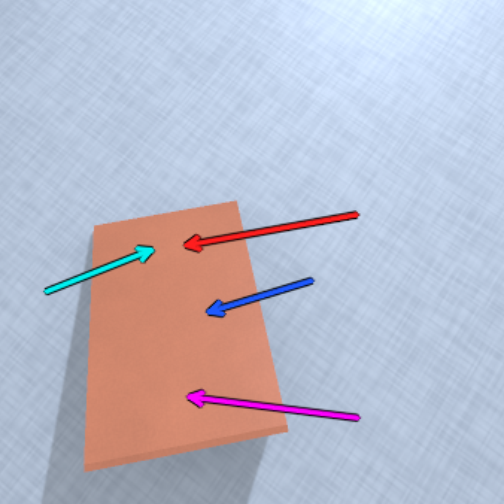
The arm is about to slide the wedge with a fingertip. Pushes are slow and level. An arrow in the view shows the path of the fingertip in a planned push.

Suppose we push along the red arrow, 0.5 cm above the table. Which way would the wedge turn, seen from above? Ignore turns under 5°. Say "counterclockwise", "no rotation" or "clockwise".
counterclockwise
